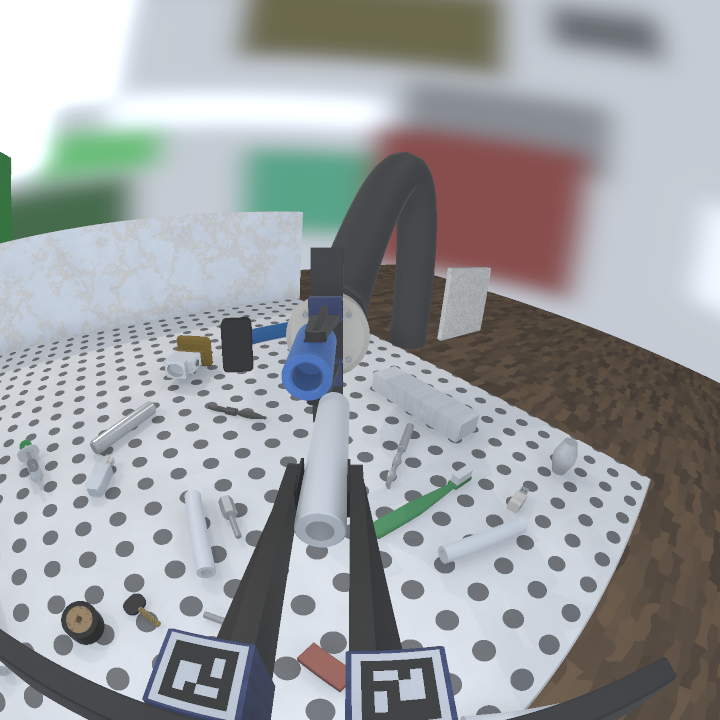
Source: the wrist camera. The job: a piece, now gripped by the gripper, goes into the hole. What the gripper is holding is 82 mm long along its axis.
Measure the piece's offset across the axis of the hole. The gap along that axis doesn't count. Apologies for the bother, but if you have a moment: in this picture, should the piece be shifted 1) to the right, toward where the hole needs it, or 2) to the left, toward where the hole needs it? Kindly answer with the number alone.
2
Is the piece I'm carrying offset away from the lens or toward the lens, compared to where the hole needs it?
It's offset away from the lens.
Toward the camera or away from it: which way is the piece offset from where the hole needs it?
Away
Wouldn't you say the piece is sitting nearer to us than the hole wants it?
No
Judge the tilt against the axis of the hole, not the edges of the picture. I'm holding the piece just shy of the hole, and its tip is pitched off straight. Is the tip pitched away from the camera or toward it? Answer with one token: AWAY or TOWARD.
AWAY
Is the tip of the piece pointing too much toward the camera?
No
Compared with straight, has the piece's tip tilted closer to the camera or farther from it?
Farther from the camera.
